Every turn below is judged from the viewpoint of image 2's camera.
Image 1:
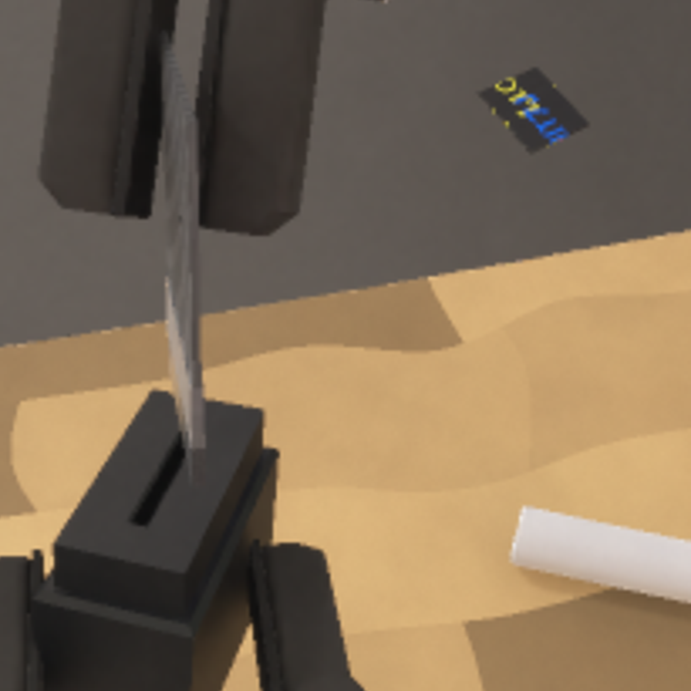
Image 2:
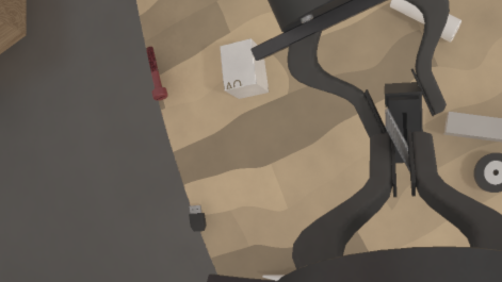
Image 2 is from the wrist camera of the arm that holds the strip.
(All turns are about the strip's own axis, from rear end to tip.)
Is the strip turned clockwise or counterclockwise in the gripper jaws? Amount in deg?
counterclockwise, 25 degrees

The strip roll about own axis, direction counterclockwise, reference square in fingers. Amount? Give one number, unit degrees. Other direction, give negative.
25
